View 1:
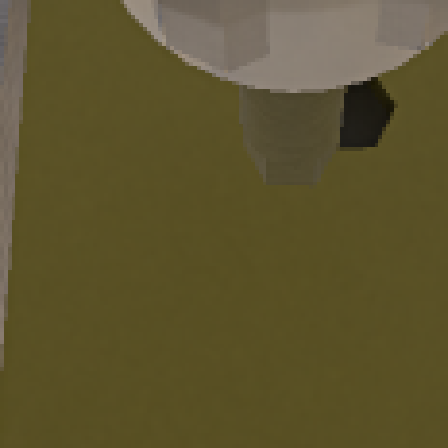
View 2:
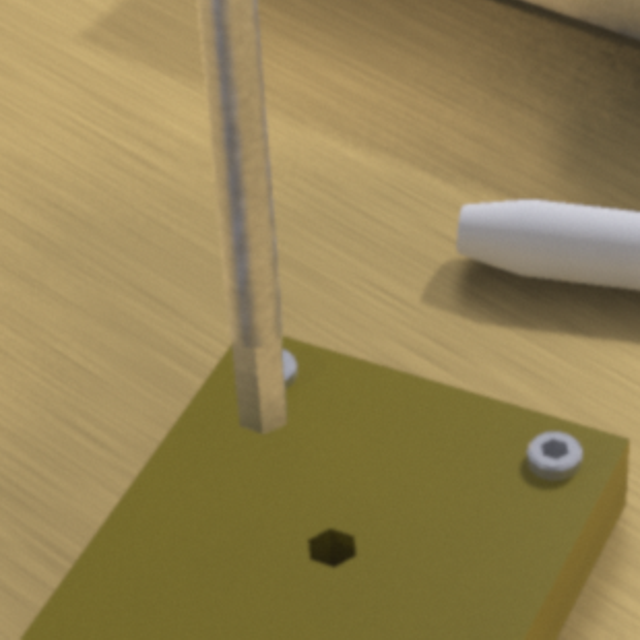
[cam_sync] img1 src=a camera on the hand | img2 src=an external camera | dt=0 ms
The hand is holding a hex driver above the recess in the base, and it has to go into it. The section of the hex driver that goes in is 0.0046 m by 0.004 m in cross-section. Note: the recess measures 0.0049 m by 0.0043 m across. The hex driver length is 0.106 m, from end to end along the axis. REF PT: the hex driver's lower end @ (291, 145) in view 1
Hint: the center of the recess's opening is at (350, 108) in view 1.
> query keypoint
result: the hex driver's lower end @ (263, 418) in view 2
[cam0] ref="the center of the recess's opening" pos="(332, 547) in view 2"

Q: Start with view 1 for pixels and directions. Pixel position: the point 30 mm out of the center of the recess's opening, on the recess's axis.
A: (384, 28)
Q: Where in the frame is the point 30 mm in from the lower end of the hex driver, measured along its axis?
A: (293, 45)
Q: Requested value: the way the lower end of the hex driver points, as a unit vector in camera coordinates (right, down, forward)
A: [0.00, 0.25, 0.97]
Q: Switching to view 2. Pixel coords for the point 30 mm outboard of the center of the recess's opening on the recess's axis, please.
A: (321, 302)
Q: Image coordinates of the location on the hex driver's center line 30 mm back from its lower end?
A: (239, 138)
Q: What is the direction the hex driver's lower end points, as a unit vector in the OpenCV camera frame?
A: [0.04, 0.80, 0.59]
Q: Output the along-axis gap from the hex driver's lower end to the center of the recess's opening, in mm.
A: 18.2 mm
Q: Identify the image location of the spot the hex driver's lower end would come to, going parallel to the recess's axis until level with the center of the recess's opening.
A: (273, 562)
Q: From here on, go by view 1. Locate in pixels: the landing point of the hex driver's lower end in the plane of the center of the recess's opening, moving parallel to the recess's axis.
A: (278, 184)
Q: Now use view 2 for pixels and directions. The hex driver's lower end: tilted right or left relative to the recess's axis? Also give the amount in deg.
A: right, 0.9°
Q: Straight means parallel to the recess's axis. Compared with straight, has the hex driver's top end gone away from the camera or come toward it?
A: Away
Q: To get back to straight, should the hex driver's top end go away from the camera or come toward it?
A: Toward
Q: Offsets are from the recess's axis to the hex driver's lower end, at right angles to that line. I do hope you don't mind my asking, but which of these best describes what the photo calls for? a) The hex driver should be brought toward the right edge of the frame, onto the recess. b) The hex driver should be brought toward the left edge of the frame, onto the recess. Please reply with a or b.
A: a
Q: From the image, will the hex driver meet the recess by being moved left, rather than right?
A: No
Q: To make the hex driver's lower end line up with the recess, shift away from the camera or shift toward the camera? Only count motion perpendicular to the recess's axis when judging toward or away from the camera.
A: away
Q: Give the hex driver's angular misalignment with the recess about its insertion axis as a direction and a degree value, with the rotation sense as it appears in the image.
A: clockwise 5.2 deg
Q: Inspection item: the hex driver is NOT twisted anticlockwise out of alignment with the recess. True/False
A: True
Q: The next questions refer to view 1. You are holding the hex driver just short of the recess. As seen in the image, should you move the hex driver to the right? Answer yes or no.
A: Yes
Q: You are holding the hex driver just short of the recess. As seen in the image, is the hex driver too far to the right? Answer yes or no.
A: No
